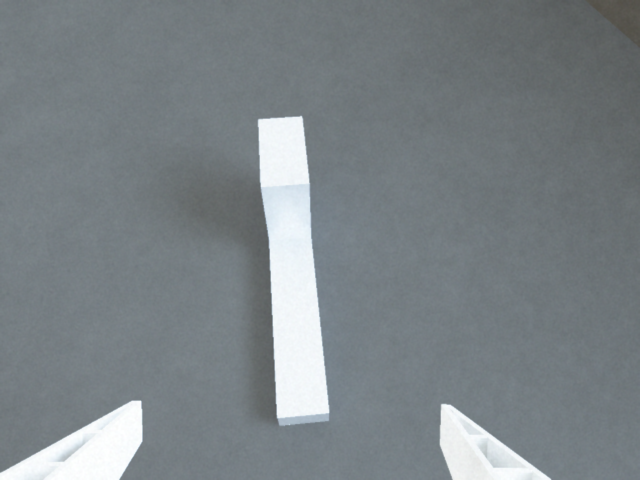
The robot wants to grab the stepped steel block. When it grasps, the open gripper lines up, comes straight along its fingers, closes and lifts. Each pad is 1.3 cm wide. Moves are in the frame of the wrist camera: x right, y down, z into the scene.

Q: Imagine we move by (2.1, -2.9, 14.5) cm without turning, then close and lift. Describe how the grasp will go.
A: It slips out of the fingers as they lift.

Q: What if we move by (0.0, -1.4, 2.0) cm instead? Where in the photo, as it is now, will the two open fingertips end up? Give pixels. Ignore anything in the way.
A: (162, 358) and (426, 361)

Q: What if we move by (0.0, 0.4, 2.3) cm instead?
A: (164, 408) and (424, 411)
